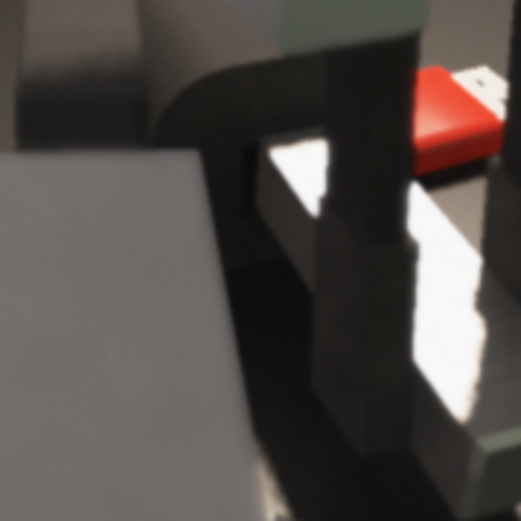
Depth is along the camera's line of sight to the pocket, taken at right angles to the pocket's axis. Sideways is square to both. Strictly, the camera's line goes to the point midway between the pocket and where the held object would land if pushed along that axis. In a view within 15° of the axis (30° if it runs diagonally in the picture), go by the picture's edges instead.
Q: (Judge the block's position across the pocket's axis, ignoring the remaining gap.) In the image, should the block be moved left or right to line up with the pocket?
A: Left
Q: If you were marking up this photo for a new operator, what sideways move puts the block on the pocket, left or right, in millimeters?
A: Left, 2.3 mm
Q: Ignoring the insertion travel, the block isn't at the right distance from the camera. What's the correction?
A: Move it farther from the camera.
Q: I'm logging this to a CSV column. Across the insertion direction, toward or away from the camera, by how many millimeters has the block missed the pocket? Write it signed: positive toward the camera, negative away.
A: 3.2
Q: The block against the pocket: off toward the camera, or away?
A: toward the camera
